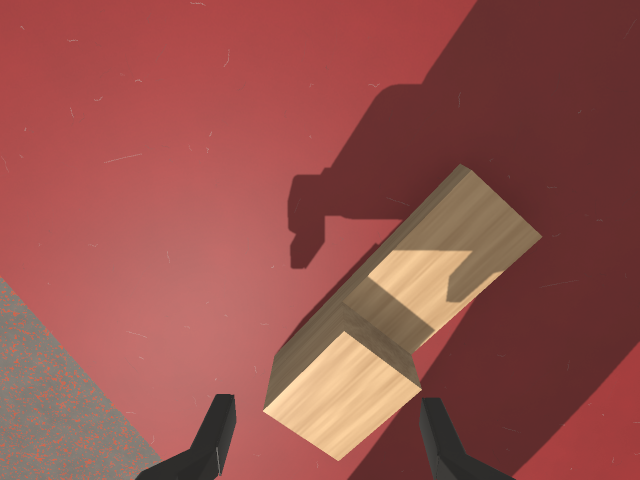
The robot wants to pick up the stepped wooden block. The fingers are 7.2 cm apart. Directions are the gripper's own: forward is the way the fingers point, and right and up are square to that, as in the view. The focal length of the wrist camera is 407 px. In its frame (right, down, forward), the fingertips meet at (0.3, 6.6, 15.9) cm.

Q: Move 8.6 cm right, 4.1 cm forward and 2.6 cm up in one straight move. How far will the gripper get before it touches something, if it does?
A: About 5.5 cm
